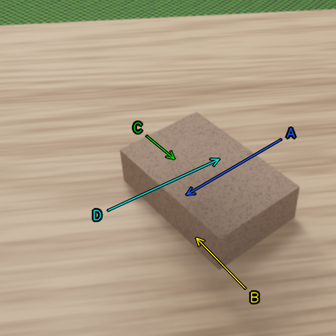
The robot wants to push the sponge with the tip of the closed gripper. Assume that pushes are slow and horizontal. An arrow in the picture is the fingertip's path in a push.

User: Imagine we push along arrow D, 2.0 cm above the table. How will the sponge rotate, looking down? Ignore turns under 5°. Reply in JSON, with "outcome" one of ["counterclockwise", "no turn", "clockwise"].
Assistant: {"outcome": "clockwise"}
